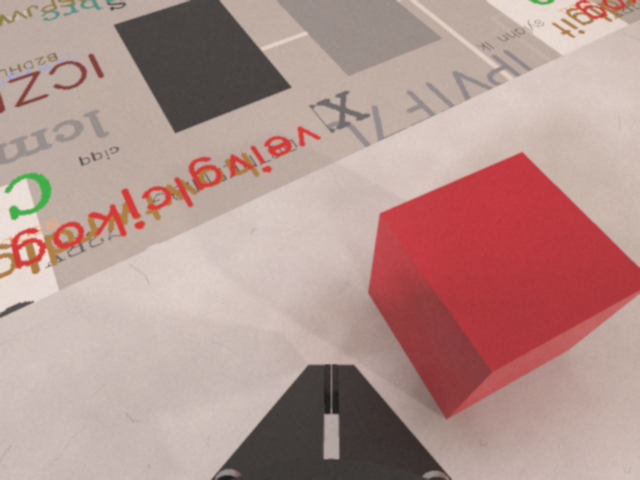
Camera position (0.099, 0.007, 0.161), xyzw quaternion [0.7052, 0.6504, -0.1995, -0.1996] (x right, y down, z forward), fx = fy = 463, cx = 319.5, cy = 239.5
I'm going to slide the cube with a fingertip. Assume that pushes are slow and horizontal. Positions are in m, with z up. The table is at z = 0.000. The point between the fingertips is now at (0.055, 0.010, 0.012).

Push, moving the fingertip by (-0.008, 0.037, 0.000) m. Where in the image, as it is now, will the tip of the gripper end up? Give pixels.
(440, 341)

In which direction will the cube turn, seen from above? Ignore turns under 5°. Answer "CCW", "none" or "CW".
CCW

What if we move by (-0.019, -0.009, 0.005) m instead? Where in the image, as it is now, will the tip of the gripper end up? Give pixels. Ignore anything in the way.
(298, 315)

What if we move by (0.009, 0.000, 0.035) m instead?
(334, 370)
